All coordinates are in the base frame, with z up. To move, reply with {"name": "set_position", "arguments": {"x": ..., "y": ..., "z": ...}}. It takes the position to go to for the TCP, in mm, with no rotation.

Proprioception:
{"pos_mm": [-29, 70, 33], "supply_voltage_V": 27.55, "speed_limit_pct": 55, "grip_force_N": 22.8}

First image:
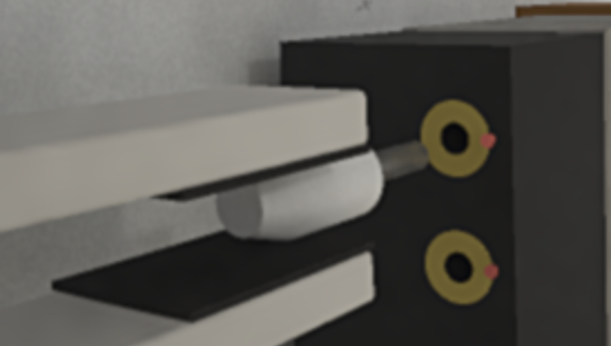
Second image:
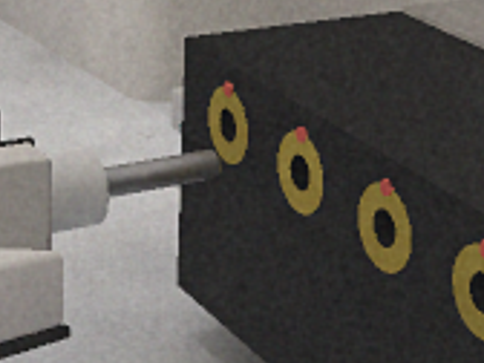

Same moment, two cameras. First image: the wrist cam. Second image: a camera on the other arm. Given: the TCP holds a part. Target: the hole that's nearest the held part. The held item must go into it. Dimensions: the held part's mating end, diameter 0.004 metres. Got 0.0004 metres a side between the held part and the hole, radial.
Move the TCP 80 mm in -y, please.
{"name": "set_position", "arguments": {"x": -29, "y": -10, "z": 33}}
